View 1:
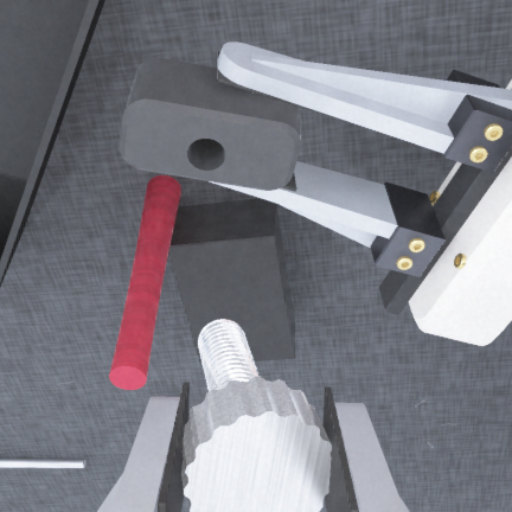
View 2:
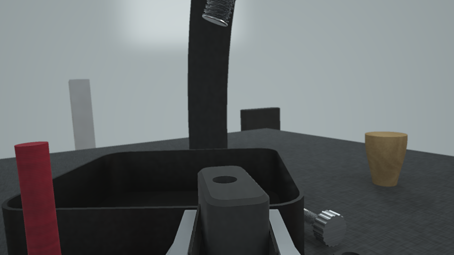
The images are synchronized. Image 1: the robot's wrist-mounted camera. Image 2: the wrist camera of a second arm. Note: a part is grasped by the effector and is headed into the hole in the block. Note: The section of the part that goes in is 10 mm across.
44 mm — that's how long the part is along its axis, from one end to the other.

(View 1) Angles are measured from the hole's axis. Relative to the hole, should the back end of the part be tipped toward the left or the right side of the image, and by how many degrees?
Toward the left side, 9 degrees
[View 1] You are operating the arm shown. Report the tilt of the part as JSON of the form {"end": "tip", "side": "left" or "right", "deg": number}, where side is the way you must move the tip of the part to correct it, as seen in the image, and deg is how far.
{"end": "tip", "side": "right", "deg": 9}
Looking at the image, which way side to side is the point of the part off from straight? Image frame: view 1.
Left
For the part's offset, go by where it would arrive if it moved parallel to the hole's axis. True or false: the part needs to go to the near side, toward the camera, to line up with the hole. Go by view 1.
True
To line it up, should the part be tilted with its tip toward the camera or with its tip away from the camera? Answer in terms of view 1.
Tilt it 19° with its tip toward the camera.
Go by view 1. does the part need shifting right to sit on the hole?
no
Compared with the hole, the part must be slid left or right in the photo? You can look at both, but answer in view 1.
Left
